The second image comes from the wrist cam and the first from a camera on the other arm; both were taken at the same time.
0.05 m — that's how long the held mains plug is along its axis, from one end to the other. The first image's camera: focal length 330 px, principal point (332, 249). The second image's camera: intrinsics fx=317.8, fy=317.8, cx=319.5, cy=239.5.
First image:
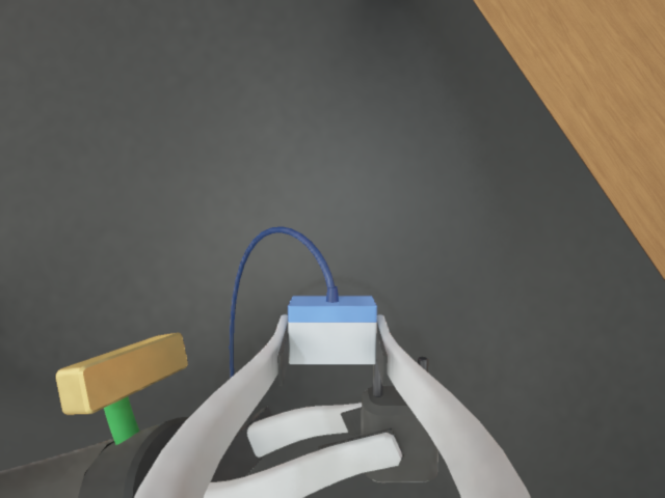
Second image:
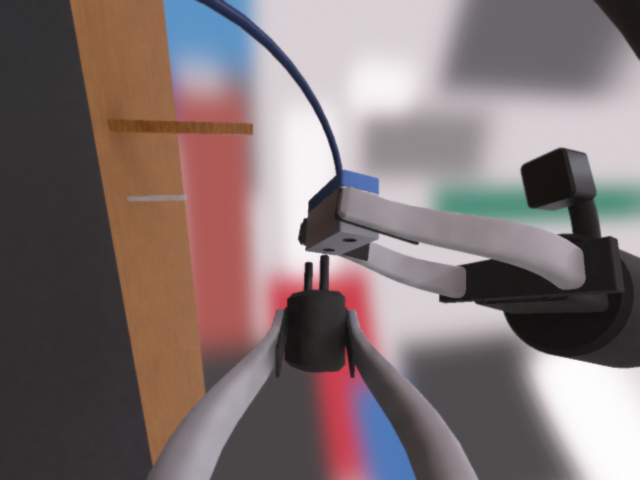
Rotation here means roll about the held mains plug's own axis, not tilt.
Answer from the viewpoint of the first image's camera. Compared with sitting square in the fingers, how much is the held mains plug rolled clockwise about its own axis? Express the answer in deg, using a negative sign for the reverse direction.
-24

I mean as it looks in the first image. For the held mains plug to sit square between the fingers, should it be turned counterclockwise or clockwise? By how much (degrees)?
24° clockwise

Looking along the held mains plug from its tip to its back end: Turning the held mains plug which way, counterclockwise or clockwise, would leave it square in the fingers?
Clockwise
